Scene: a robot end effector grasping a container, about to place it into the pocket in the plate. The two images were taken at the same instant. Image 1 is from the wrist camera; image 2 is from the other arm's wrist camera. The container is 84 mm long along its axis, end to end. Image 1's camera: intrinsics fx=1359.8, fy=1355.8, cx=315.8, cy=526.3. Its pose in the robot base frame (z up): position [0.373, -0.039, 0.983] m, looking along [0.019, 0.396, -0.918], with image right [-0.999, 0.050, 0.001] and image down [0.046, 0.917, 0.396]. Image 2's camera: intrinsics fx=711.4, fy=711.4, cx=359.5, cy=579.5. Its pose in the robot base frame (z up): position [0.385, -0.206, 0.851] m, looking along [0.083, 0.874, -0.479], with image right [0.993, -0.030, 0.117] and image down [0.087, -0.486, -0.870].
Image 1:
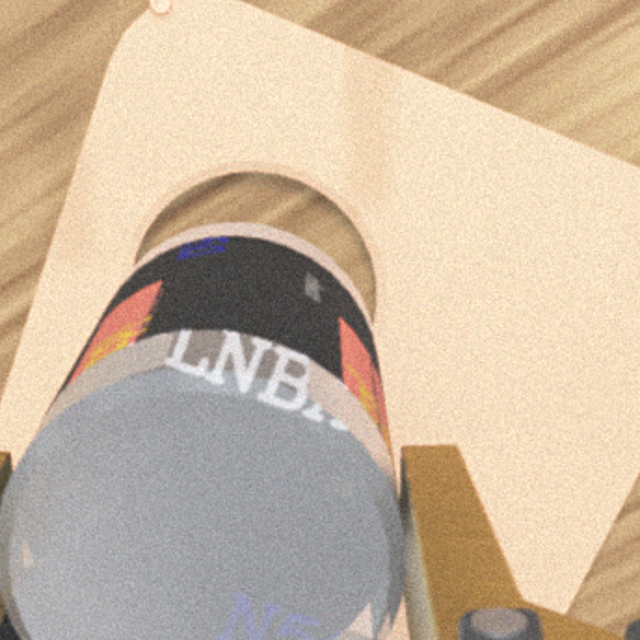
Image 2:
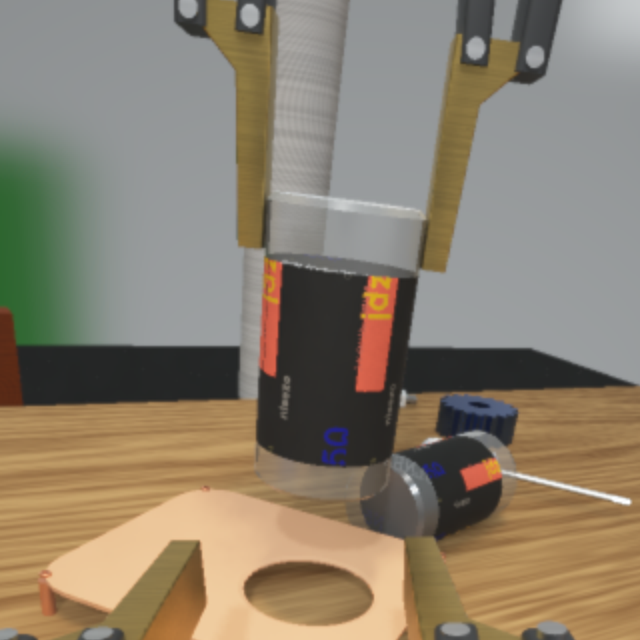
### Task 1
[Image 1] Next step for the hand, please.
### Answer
It's lined up and straight, so guide it straight in.
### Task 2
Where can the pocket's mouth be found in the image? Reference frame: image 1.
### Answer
[253, 297]
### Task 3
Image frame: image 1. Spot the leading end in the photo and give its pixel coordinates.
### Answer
[239, 357]
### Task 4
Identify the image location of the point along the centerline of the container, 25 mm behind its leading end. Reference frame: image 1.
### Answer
[230, 404]
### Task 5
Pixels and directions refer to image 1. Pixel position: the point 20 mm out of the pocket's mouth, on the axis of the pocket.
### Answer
[249, 324]
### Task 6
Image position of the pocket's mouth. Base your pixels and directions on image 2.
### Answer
[309, 588]
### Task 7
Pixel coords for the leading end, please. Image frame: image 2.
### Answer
[321, 478]
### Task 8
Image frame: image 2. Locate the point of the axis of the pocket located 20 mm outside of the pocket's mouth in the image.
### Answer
[314, 540]
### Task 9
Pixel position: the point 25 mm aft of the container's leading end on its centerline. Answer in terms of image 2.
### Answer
[328, 406]
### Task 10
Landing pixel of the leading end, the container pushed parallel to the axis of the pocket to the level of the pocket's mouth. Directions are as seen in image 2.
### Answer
[310, 589]
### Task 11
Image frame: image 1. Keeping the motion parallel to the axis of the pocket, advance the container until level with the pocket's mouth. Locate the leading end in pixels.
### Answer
[250, 294]
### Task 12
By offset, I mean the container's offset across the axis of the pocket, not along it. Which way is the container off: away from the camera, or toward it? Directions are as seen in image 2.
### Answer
toward
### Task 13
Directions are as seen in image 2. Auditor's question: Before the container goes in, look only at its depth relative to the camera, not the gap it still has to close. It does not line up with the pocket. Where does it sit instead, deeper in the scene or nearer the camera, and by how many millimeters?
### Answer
Nearer the camera, 0.6 mm
